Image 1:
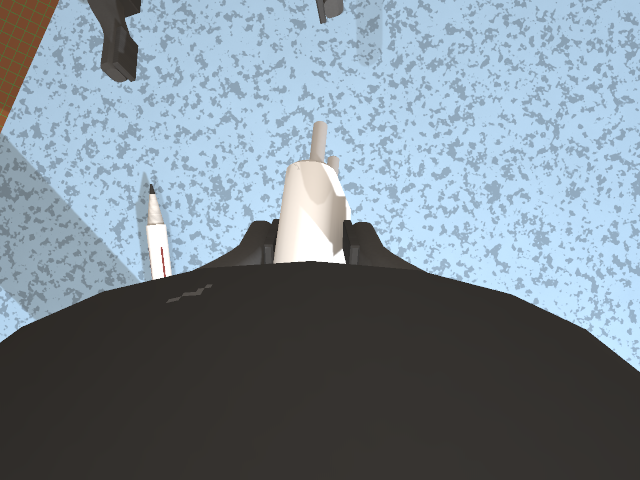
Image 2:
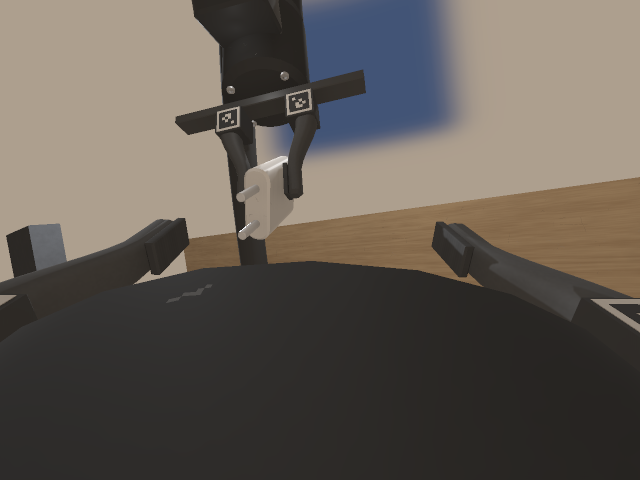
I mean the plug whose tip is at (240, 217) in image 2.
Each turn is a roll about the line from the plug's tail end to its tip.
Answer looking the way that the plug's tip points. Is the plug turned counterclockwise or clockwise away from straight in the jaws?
Counterclockwise
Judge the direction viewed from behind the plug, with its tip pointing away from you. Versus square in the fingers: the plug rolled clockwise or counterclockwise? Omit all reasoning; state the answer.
Counterclockwise
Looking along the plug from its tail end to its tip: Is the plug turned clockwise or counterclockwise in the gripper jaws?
Counterclockwise
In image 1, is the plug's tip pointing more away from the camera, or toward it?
Away
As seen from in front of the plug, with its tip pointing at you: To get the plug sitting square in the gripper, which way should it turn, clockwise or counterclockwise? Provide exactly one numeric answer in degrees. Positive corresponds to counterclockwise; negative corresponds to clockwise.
+17
